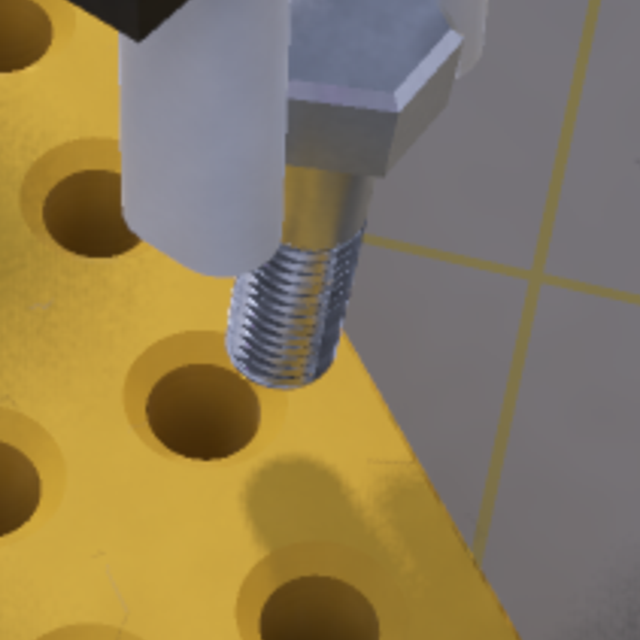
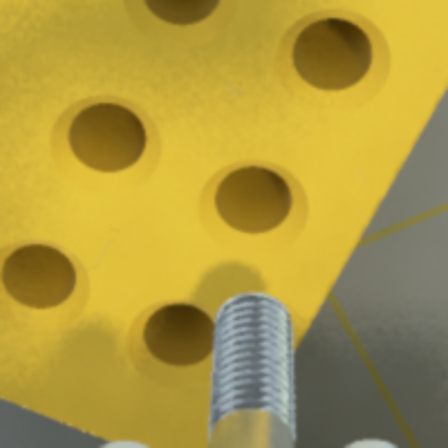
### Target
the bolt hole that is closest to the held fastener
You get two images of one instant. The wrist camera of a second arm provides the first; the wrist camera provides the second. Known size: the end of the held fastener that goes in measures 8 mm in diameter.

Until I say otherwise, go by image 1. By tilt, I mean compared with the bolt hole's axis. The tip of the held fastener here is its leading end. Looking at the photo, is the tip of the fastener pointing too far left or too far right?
It's pointing too far left.
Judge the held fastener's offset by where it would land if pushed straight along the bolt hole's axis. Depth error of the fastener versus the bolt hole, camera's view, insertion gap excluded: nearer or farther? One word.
nearer
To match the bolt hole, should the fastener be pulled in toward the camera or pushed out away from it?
Pushed out
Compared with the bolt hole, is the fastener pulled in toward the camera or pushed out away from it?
Pulled in
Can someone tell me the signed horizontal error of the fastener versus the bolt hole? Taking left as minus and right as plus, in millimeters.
+4.8 mm
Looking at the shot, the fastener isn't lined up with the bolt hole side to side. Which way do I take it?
Left
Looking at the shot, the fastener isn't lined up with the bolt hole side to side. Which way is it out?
Right
